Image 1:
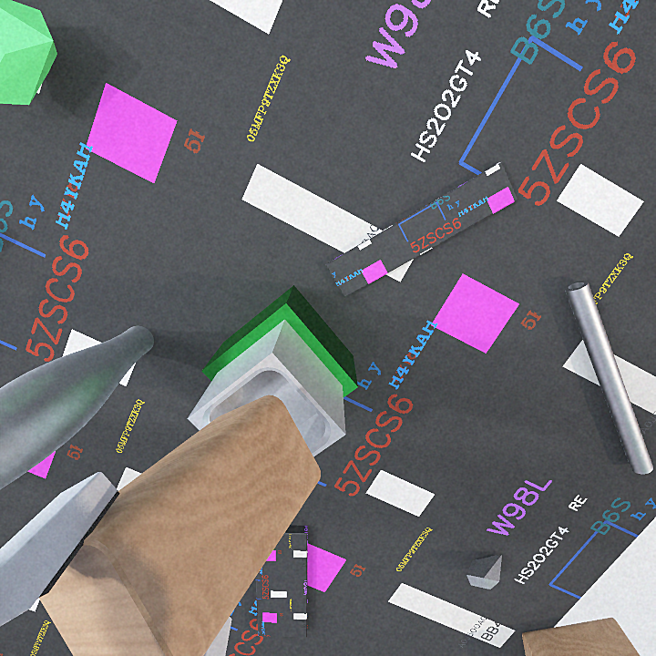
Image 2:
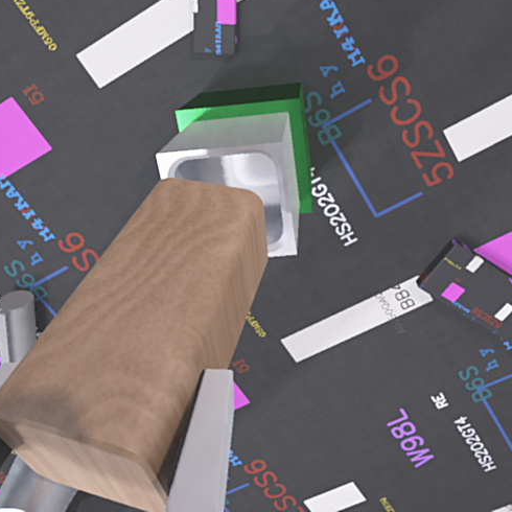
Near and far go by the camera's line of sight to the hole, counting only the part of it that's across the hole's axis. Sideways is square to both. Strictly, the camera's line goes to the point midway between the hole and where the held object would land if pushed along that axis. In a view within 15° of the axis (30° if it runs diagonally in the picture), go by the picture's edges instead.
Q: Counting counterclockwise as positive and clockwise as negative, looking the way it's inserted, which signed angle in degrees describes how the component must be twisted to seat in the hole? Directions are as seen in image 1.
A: 8°
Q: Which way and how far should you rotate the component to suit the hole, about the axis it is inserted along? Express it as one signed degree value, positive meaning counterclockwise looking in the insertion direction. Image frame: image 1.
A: +8°
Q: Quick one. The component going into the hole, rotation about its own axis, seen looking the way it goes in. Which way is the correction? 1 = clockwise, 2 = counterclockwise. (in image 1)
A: 2
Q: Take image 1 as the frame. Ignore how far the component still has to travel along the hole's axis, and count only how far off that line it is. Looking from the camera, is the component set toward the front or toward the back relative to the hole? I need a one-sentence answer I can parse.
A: It is set toward the front.
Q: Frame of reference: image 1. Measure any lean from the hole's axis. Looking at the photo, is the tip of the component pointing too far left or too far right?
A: It's pointing too far right.
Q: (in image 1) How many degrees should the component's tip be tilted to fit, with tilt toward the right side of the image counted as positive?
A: -21°
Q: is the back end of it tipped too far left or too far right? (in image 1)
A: left
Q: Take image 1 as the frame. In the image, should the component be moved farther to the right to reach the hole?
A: No
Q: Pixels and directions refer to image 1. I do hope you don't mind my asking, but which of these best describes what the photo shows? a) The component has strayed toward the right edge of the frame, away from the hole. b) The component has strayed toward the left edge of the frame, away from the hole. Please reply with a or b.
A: a
